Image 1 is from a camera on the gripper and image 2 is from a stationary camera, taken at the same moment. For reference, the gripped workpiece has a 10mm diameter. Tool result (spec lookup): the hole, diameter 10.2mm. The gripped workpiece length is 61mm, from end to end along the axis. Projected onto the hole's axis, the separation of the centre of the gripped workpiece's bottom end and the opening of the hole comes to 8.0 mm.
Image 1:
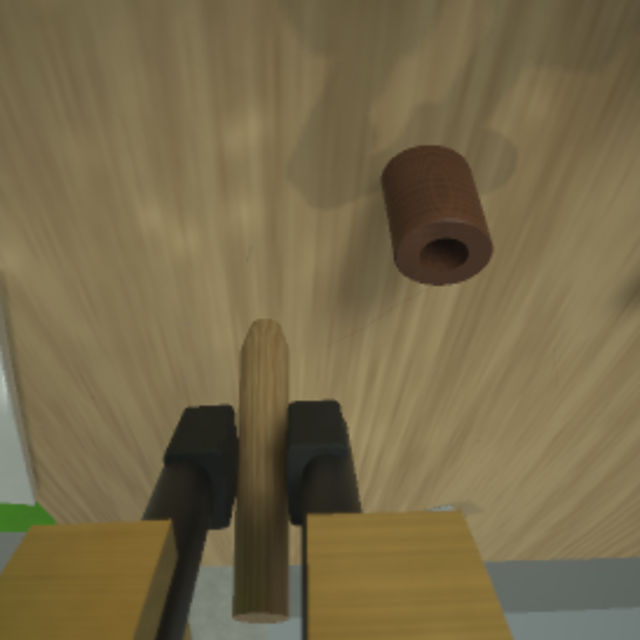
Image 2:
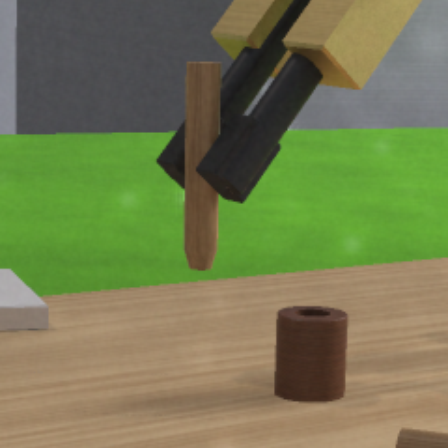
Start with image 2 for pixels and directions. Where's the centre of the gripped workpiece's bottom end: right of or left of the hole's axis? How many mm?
left, 32.9 mm
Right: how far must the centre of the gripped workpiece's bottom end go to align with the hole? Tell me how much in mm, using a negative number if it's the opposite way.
+32.9
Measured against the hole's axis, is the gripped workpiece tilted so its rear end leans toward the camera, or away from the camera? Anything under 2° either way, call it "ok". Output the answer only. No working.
ok
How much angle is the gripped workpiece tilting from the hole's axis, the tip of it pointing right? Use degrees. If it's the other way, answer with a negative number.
+1
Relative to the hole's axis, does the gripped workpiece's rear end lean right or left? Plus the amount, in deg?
left, 1°
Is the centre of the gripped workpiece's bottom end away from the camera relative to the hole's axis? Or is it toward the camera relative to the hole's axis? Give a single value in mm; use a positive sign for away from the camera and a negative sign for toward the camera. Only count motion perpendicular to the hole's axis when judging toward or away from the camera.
+21.1
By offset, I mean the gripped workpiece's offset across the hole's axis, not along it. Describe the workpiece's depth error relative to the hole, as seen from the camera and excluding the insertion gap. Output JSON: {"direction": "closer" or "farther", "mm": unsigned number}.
{"direction": "farther", "mm": 21.1}
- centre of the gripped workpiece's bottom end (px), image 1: (265, 327)
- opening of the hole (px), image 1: (444, 255)
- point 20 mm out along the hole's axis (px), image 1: (460, 334)
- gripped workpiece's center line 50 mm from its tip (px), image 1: (261, 558)
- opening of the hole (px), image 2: (312, 312)
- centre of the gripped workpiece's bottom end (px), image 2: (200, 268)
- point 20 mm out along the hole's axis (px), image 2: (315, 244)
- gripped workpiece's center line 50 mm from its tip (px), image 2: (203, 99)
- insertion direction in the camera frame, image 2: [-0.06, 0.98, 0.18]
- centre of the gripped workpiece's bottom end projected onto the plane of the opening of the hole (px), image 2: (199, 294)
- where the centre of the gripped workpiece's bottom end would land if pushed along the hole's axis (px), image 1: (265, 298)
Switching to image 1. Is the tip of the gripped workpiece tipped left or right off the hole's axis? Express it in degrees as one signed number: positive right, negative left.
+1
